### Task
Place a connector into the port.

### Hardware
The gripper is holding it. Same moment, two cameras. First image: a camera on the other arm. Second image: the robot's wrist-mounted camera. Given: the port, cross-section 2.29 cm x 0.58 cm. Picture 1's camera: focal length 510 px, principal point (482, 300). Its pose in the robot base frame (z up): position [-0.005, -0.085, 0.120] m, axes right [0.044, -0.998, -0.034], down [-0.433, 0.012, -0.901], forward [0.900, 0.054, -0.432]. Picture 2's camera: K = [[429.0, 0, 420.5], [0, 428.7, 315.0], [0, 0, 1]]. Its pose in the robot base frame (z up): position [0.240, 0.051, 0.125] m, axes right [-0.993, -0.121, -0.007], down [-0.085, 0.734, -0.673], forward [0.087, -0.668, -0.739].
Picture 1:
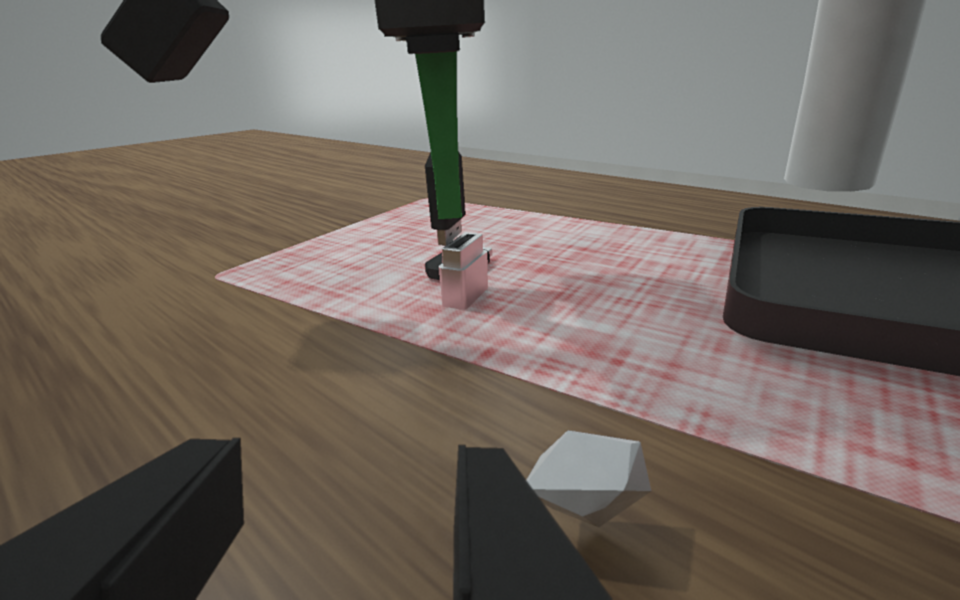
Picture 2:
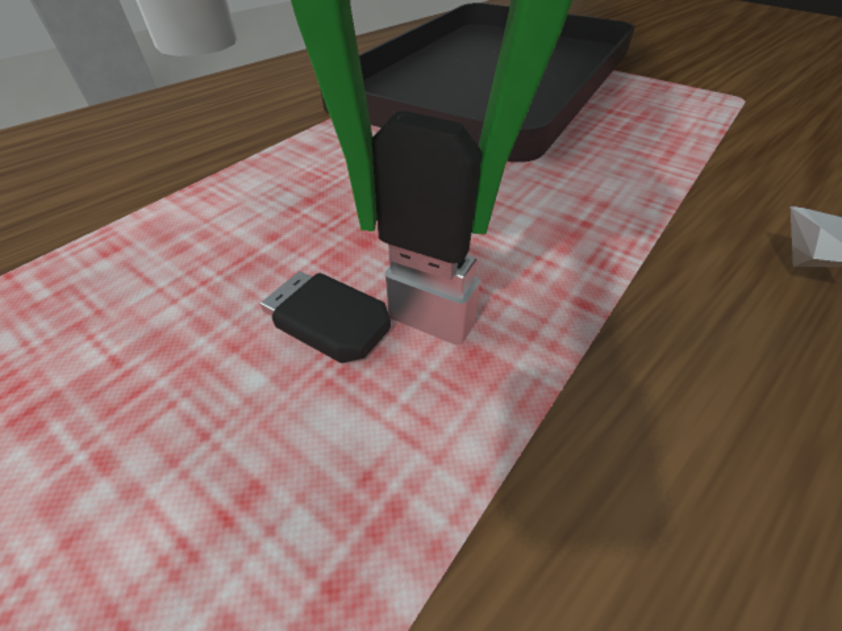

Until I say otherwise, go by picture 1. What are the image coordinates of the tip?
(450, 238)

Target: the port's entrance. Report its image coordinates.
(462, 240)

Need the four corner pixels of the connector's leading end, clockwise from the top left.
(437, 245), (453, 231), (462, 231), (446, 246)

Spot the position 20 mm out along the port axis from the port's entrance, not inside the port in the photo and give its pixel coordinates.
(460, 203)

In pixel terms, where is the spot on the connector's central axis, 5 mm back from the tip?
(449, 229)

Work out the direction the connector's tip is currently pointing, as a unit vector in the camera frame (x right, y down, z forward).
[0.05, 0.89, 0.46]

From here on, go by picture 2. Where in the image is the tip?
(422, 265)

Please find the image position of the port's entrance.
(432, 254)

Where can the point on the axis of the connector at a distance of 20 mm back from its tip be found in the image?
(424, 214)

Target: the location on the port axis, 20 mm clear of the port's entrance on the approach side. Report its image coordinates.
(433, 202)

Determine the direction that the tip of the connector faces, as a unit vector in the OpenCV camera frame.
[-0.02, 0.66, 0.75]

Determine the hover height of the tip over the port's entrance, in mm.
0.5

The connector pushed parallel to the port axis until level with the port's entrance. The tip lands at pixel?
(422, 267)

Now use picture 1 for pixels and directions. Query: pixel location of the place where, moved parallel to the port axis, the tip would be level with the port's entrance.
(450, 239)

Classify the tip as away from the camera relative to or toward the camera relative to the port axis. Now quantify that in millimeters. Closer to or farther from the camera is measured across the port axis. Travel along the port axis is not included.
3.2 mm away

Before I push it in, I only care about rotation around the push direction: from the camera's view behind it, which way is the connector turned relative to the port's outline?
Counterclockwise

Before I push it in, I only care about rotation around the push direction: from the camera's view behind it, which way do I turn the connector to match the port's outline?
Clockwise

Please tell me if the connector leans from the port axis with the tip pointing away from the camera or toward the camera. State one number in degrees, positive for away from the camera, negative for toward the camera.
+1

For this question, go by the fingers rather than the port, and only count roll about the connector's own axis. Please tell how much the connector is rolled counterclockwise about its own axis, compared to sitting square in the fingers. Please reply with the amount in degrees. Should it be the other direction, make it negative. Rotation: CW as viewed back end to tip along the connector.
-23

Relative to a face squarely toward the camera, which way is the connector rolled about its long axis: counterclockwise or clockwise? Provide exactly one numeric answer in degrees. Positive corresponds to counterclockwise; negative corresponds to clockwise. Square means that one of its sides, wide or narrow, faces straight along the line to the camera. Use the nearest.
-24
